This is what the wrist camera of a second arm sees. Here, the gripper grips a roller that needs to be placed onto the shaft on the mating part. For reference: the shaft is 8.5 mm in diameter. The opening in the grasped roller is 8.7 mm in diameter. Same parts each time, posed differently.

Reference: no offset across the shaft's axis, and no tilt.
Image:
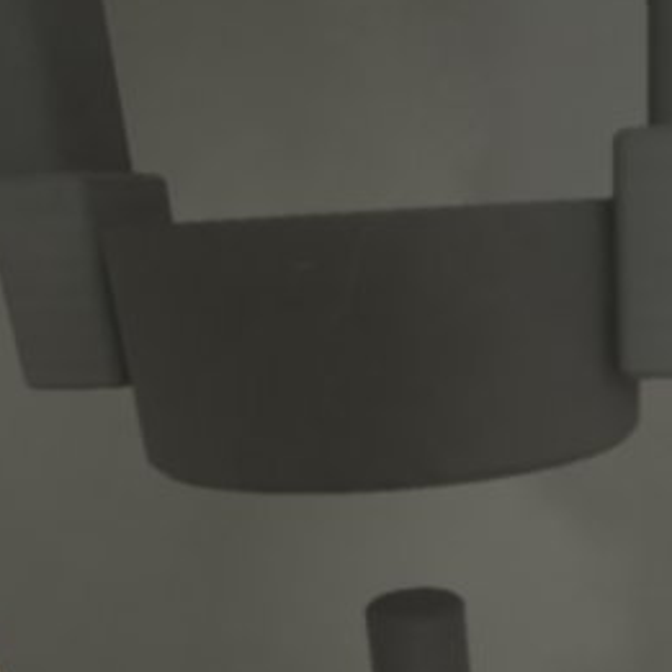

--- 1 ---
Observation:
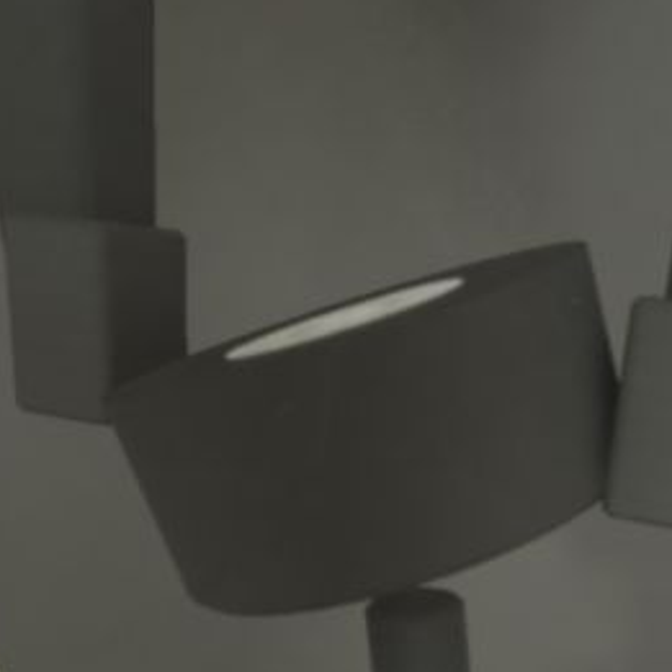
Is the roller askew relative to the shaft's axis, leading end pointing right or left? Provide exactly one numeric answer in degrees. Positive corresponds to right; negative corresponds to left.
+13
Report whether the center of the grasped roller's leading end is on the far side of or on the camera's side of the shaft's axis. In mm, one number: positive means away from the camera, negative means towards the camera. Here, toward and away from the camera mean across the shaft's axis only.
+1.2
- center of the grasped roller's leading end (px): (412, 519)
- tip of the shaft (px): (413, 600)
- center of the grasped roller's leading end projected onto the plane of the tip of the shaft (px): (419, 595)

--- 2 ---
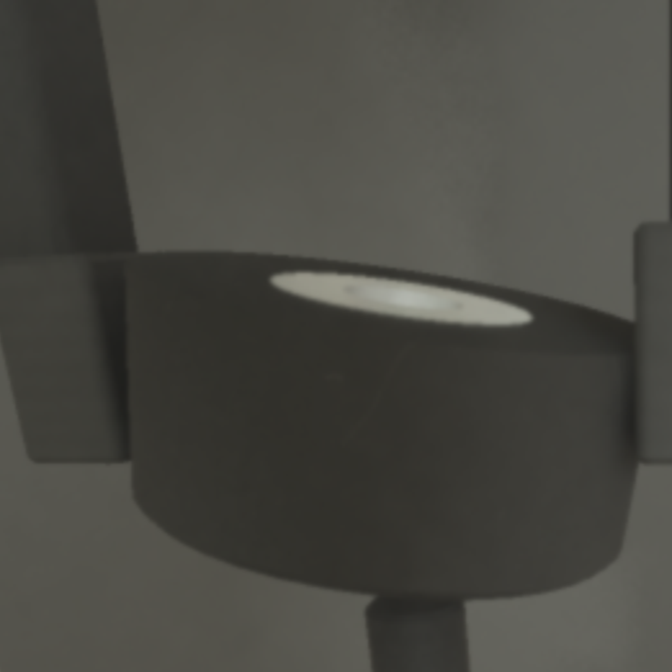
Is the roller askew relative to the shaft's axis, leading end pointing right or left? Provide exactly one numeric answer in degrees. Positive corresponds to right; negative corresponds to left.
-11
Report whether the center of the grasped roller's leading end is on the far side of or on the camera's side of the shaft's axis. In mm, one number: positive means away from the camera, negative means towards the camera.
-1.7
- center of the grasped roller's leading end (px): (385, 514)
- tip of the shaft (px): (413, 600)
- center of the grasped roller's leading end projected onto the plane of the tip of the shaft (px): (395, 608)

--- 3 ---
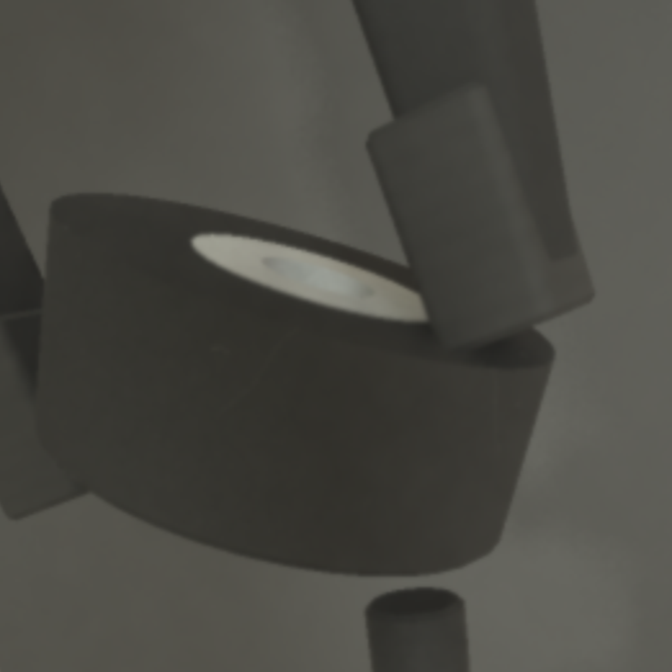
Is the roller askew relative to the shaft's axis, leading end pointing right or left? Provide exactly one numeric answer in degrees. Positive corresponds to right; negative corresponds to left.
-19
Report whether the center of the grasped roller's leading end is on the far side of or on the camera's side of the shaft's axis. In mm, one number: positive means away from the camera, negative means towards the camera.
+6.0
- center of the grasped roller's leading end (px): (281, 477)
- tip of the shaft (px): (413, 600)
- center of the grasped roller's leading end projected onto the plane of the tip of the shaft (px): (298, 592)

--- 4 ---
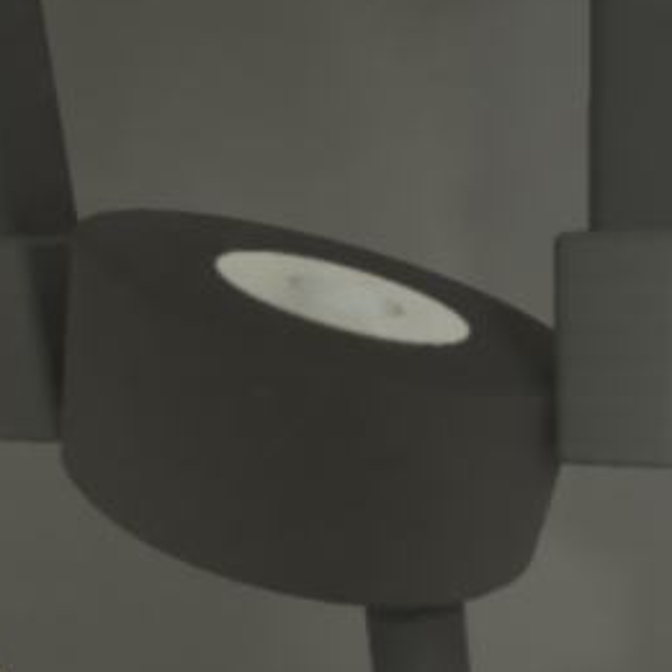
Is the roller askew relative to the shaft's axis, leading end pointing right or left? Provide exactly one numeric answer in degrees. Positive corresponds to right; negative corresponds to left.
-18
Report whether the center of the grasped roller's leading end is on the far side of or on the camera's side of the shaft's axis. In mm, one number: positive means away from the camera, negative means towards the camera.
+3.1
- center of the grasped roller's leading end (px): (309, 497)
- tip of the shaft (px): (413, 600)
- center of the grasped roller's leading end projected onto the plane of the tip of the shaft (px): (323, 598)

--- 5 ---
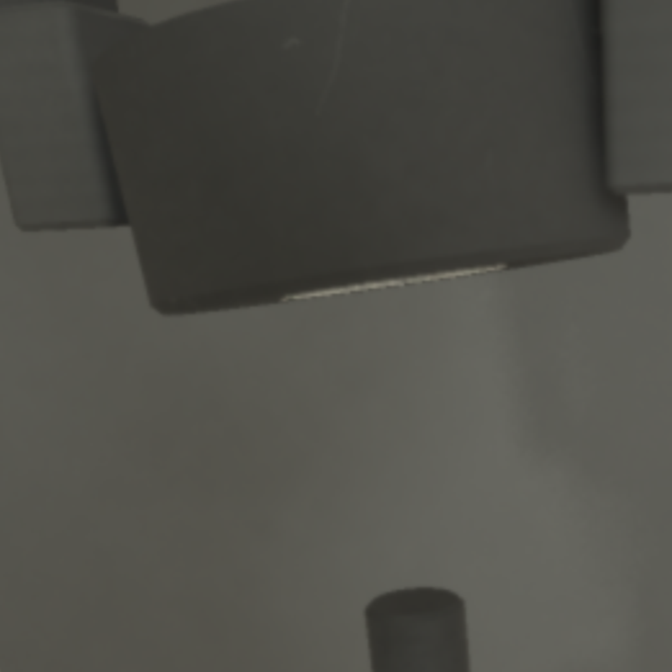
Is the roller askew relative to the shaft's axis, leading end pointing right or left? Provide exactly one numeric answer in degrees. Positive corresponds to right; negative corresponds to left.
+4
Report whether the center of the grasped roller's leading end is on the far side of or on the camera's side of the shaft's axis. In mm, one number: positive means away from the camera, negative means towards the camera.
+7.2
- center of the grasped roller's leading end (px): (394, 283)
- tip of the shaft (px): (413, 600)
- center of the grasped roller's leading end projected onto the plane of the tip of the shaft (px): (423, 575)

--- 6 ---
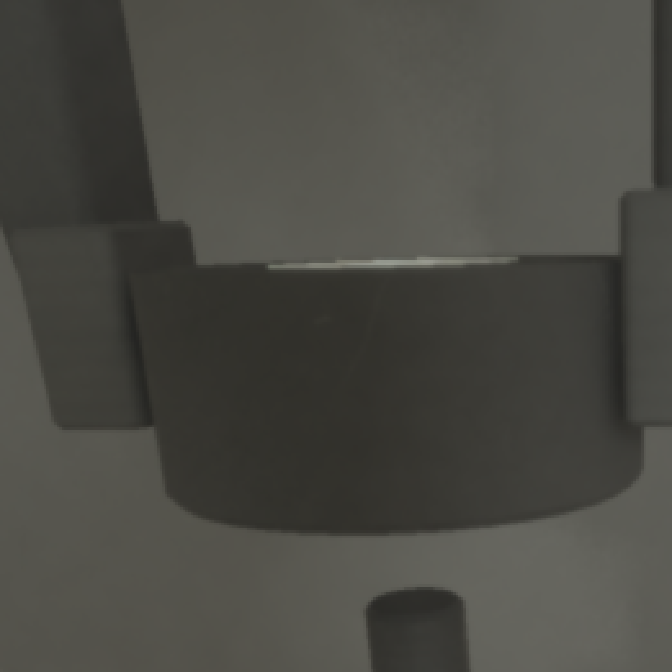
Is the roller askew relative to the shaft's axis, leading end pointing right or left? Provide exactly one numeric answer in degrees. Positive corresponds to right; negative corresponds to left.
-2
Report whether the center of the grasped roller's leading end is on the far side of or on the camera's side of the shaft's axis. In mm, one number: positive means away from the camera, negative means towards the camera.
+1.5
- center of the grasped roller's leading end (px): (408, 480)
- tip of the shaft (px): (413, 600)
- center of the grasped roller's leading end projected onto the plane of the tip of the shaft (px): (419, 595)

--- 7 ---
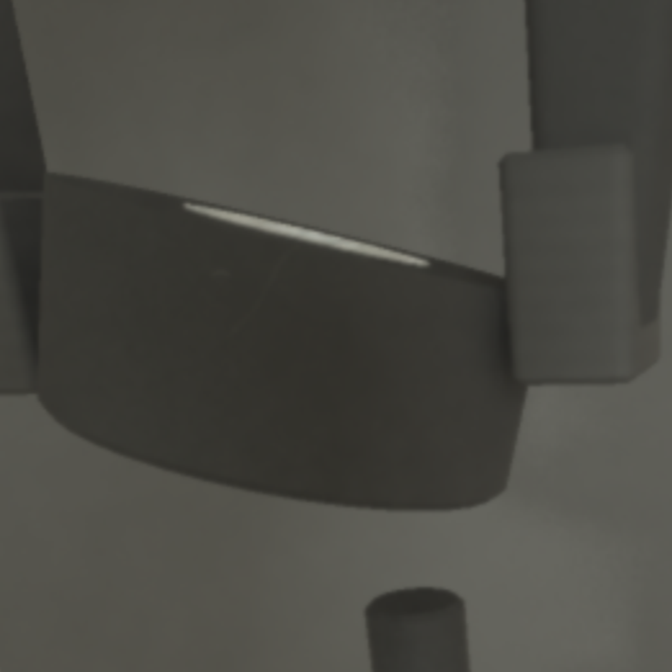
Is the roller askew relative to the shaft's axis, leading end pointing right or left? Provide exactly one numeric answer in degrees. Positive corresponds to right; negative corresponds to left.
-16
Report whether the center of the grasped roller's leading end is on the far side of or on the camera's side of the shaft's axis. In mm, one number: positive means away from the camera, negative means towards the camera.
+7.3
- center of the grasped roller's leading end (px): (284, 443)
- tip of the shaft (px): (413, 600)
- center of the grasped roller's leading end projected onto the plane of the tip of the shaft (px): (305, 587)
